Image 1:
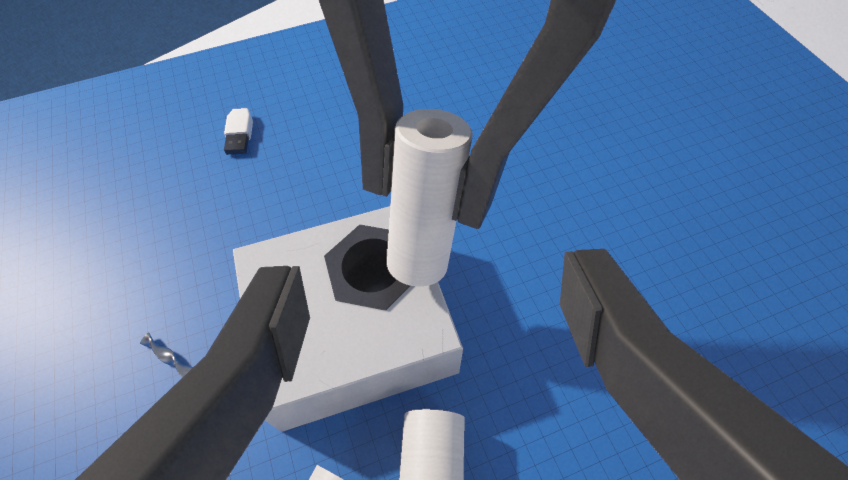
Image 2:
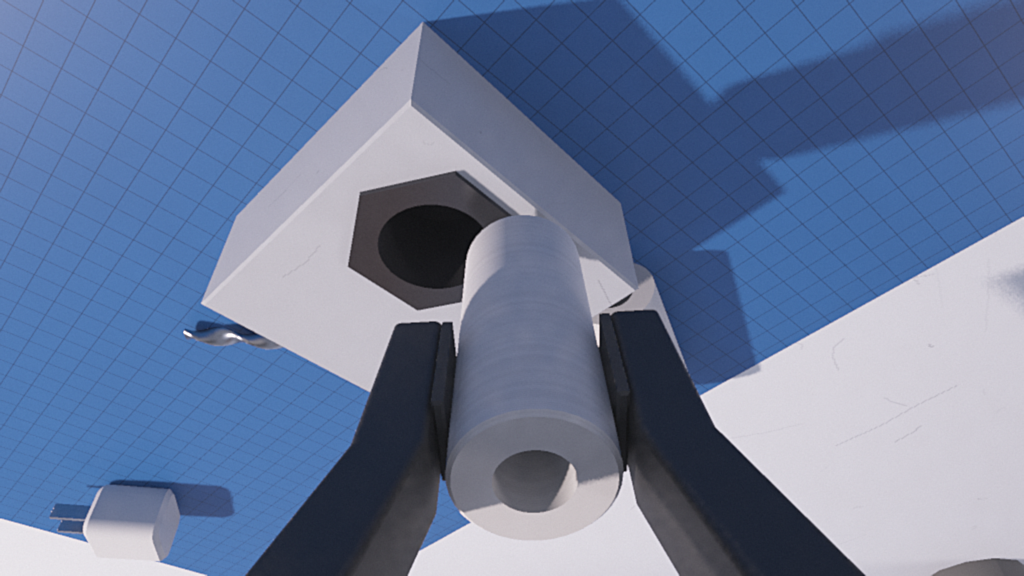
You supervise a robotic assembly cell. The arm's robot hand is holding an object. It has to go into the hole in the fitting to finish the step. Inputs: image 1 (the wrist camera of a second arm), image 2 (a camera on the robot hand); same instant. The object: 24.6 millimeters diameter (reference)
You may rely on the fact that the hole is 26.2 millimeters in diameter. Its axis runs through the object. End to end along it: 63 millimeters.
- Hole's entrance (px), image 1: (371, 264)
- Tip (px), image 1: (417, 263)
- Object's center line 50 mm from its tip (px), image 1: (430, 162)
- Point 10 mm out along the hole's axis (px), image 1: (369, 253)
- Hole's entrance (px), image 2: (434, 249)
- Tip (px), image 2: (522, 267)
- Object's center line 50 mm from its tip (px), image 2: (531, 418)
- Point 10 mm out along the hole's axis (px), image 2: (432, 279)
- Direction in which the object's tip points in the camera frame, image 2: [-0.01, -0.49, 0.87]
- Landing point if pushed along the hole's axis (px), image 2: (521, 234)
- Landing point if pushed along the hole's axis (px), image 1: (417, 275)
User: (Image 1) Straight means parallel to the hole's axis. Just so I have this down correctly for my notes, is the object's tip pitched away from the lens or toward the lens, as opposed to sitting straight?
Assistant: Toward
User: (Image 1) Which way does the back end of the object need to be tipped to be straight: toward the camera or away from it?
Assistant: The back end needs to be tipped toward the camera.
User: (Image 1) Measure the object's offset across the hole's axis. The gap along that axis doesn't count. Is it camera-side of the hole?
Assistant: Yes.
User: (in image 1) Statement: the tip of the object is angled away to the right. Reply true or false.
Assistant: false
